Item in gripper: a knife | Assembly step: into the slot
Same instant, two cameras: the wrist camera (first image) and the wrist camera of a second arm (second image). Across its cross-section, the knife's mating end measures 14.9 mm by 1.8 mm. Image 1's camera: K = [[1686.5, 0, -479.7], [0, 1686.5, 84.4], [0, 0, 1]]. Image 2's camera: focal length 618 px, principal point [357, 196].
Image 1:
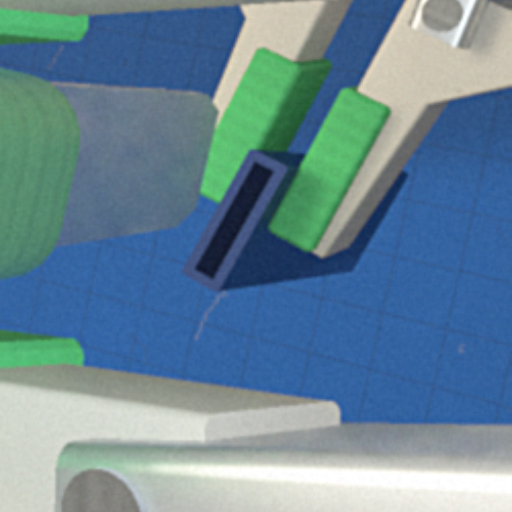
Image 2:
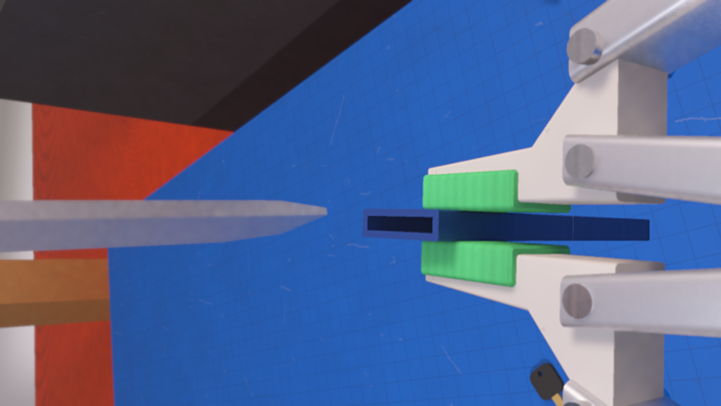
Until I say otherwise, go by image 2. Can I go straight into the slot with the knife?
No. Tilt the knife's rear end 2° toward the top of the picture, pivoting on its tip. Roll it 15° clockwise, as seen from its rear end. Move the knife 8 mm to the far side. Then slide it straight in.
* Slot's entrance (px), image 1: [233, 220]
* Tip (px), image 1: [203, 158]
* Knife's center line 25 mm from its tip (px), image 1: [137, 161]
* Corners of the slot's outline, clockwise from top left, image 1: [254, 161], [274, 171], [213, 279], [193, 269]
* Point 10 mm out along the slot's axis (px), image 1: [210, 221]
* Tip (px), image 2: [302, 221]
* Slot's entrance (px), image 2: [398, 224]
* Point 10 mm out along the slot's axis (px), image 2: [353, 223]
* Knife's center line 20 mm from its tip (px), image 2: [154, 225]
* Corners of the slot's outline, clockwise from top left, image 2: [367, 215], [432, 216], [432, 233], [367, 230]
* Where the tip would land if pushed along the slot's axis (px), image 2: [435, 224]
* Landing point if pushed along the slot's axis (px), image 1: [265, 162]
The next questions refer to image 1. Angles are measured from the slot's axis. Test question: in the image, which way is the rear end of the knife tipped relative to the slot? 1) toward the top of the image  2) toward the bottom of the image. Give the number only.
2
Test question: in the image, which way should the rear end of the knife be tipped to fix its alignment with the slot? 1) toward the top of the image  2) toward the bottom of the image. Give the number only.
1
